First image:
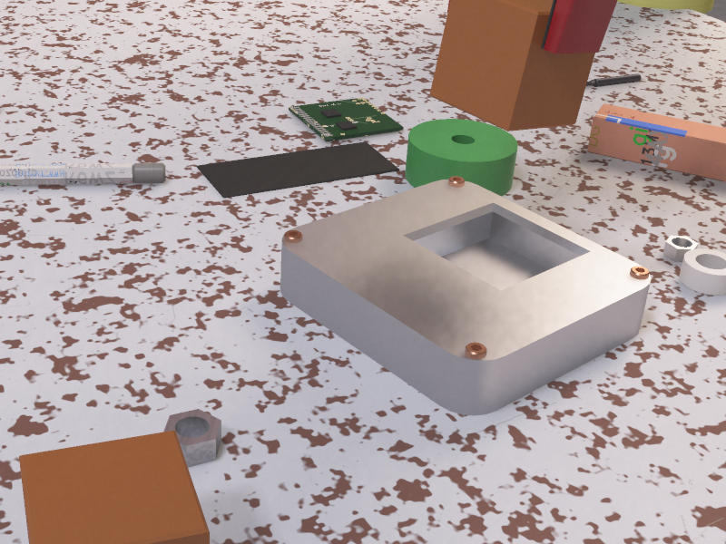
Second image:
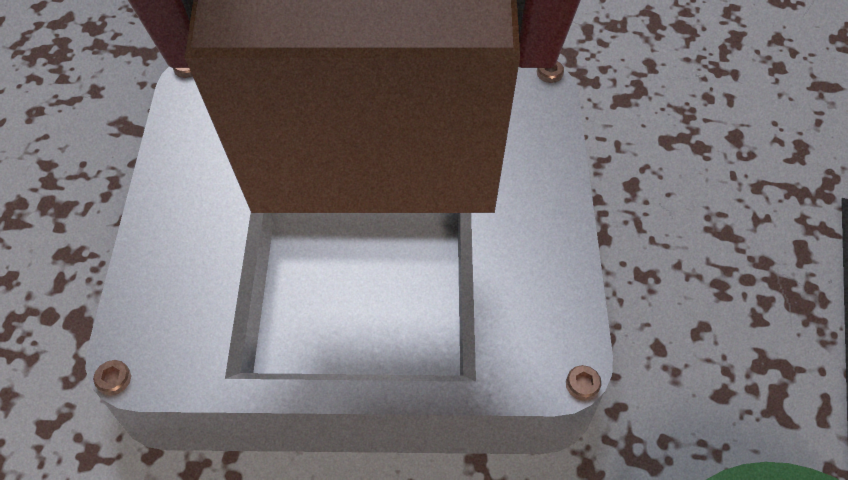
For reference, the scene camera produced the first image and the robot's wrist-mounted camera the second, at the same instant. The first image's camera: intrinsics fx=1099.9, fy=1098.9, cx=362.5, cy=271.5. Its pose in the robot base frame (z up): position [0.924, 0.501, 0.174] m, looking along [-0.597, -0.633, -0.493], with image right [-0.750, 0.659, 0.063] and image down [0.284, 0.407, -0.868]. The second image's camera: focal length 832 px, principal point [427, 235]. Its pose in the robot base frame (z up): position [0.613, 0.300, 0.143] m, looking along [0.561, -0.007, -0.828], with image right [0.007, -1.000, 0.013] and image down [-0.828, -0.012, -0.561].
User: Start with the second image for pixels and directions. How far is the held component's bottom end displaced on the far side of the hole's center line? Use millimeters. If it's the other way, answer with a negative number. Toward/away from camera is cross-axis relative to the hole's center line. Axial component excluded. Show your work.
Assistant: The second image: lower end at [376, 113], hole at [357, 273]
The first image: lower end at [502, 111], hole at [496, 243]
Let g be the gap along the axis, d the offset away from the second image's camera, and s the offset to the right in the second image
s ≈ 4.9 mm
In the second image it looks 21.1 mm out along the axis: 0.53 g + 0.85 d - 0.03 s = 21.1
In the first image it looks 38.3 mm out along the axis: 0.89 g - 0.39 d + 0.25 s = 38.3
Solving: g = 41.3 mm, d = -0.8 mm
So: -0.8

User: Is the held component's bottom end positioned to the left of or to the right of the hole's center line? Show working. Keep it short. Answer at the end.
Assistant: Lower end at [376, 113], hole at [357, 273]
Gap along the axis ≈ 41.4 mm
Pushed straight in, it lands at [385, 274]
Its miss has a component of 28.0 px right
Scale that way ≈ 5.7 px/mm
Offset = 28.0 / 5.7 = 4.9 mm
So: Right

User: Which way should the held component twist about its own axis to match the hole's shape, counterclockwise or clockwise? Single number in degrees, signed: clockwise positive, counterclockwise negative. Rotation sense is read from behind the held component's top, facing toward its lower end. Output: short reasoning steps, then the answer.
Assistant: Across its lower end, its midline runs from [267, 113] to [485, 113]
Matched to the hole, that would run from [267, 112] to [485, 114]
So it's rolled about 0°
So: 0

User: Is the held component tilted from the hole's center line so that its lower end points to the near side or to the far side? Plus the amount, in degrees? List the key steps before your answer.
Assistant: If it were straight, the held component would be seen about 43° from end-on
It's seen about 34° from end-on
Its top leans 43 - 34 = 9° to the near side, so its lower end points to the far side
So: Far side, 9 degrees

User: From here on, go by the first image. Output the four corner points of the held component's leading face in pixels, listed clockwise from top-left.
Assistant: [432, 97], [497, 93], [571, 125], [507, 131]

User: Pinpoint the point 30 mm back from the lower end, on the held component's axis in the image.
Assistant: [527, 9]

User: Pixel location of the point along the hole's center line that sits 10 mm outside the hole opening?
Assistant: [500, 214]

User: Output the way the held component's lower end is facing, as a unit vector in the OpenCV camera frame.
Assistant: [-0.19, 0.90, 0.40]

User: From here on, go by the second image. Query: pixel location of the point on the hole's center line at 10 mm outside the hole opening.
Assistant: [353, 241]

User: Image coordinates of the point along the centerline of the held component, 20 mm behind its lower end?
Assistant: [366, 14]

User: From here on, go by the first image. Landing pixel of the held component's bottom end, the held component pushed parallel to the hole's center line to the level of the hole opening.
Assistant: [485, 236]

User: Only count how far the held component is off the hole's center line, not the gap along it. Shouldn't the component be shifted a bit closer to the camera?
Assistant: Yes

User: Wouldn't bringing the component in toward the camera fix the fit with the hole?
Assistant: Yes
